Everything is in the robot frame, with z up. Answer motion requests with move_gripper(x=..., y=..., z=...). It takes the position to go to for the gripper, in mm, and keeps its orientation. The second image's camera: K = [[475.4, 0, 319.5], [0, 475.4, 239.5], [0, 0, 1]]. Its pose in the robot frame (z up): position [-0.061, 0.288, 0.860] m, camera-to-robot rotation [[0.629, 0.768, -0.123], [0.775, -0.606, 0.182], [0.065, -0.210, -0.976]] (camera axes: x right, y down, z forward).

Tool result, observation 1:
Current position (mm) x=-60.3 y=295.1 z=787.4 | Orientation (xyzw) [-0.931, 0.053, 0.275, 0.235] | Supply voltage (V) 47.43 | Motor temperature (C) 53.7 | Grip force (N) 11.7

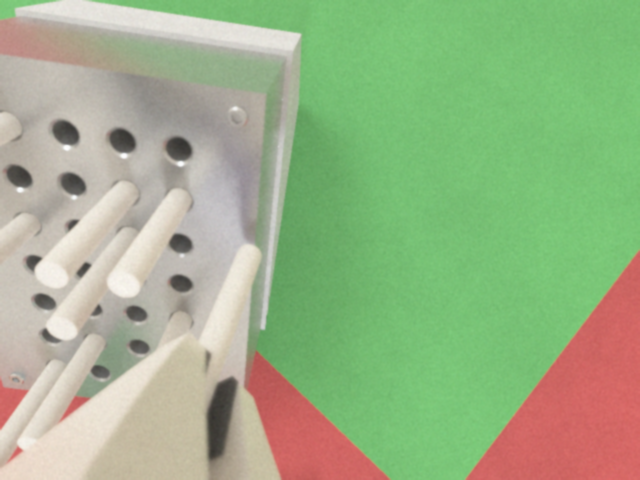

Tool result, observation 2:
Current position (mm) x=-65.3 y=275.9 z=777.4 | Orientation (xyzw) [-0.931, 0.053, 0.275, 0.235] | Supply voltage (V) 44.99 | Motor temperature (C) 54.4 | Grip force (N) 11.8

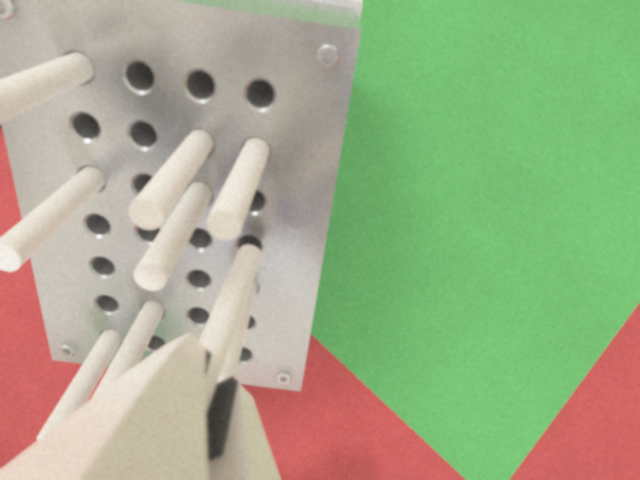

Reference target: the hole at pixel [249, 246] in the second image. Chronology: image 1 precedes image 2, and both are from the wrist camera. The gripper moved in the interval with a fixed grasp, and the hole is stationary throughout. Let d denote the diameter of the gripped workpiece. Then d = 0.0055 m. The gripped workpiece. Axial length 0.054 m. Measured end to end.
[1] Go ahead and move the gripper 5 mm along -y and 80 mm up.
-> move_gripper(x=-65.3, y=270.9, z=857.4)
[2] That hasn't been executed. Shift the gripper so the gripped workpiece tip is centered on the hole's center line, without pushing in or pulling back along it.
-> move_gripper(x=-65.2, y=274.3, z=776.3)
